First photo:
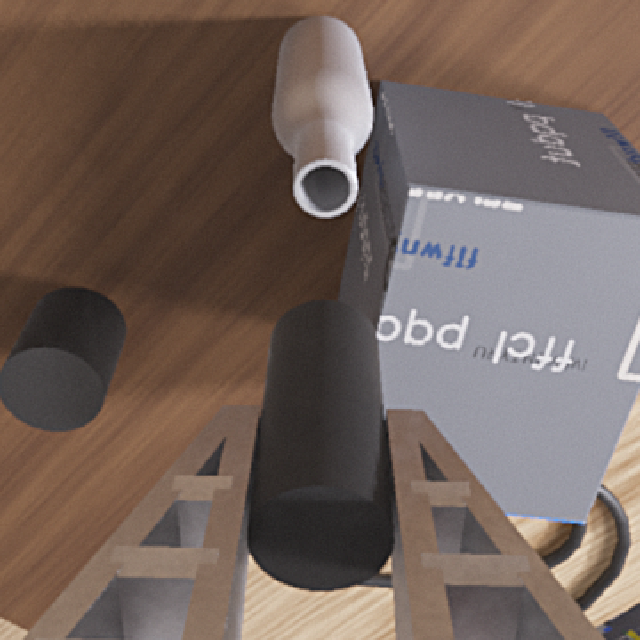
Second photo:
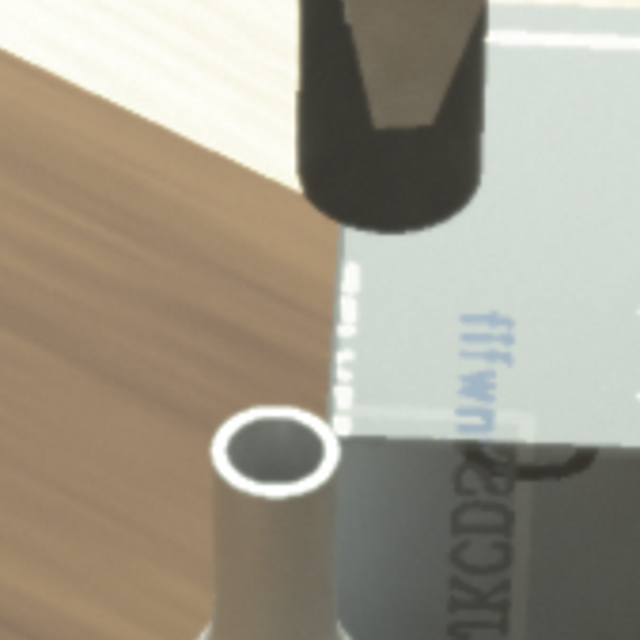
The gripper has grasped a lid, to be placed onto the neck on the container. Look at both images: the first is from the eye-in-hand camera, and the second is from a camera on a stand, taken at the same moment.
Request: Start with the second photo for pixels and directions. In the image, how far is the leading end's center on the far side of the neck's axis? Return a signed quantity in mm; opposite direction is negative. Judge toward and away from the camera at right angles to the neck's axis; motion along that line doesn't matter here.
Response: 0

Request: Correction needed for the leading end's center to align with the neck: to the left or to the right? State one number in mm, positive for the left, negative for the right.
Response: 8

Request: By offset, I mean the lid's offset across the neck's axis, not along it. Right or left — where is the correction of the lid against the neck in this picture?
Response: Left

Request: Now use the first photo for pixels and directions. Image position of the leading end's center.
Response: (324, 344)

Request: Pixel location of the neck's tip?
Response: (325, 189)

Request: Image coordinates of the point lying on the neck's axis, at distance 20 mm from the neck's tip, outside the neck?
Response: (327, 251)

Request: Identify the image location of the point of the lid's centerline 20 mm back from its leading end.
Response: (322, 454)

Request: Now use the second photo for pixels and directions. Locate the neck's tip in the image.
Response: (275, 450)

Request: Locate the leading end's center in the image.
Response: (388, 171)

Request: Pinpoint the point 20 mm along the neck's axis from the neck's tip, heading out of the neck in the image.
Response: (276, 265)

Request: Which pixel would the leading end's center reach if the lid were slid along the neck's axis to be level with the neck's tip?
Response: (382, 448)

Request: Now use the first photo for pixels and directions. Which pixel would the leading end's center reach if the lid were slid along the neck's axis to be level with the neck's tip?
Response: (321, 236)
